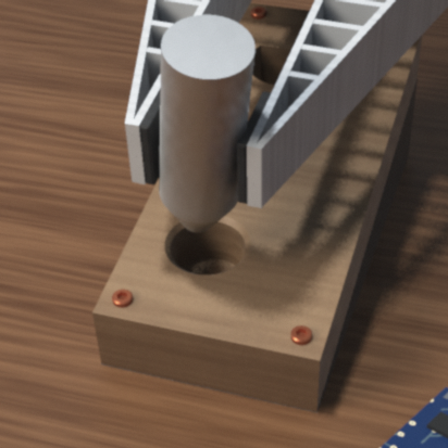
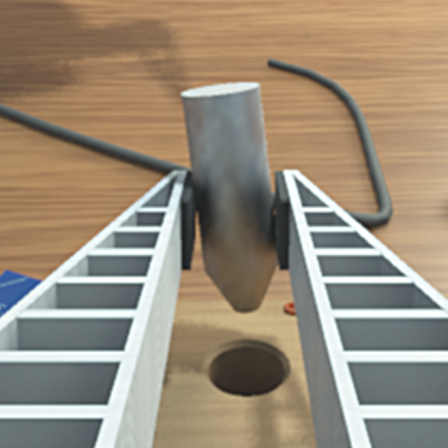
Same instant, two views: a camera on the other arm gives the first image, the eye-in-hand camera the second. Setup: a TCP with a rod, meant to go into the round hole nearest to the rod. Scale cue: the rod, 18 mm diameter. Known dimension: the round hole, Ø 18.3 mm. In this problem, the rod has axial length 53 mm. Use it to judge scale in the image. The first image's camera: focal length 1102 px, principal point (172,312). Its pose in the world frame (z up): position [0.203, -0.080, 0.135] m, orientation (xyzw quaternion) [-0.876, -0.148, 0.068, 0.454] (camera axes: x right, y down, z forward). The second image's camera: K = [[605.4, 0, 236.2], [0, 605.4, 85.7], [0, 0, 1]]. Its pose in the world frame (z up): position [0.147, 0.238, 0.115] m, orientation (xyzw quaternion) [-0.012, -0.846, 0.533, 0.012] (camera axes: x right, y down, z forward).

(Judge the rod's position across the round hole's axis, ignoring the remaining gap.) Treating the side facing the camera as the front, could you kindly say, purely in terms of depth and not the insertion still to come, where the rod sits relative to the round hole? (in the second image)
Behind it
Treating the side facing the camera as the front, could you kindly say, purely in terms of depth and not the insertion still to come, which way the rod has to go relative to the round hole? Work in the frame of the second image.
Toward the front
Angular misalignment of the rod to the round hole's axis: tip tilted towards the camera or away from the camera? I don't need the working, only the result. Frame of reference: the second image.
towards
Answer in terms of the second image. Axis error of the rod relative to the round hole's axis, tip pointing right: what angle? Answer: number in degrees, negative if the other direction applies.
7
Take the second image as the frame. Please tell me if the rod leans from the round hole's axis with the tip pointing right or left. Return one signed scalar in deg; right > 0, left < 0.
7
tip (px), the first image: (197,221)
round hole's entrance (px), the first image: (207,243)
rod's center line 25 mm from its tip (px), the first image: (202,146)
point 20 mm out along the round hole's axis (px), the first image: (204,182)
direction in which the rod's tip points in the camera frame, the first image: [-0.02, 0.57, 0.82]
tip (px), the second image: (246,306)
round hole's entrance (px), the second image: (246,366)
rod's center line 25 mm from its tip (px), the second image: (234,205)
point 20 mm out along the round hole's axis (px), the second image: (246,288)
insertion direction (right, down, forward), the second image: [0.00, 0.98, 0.20]
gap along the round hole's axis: 12.4 mm
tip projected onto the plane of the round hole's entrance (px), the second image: (246,352)
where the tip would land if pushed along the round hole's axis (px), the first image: (200,258)
